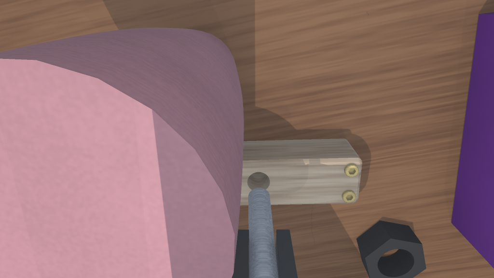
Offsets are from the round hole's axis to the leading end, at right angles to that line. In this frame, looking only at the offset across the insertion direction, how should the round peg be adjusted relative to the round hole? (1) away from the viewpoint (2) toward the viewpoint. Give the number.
2

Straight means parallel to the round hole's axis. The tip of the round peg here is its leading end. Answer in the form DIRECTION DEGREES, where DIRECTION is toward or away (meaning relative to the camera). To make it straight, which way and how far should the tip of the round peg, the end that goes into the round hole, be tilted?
away 6
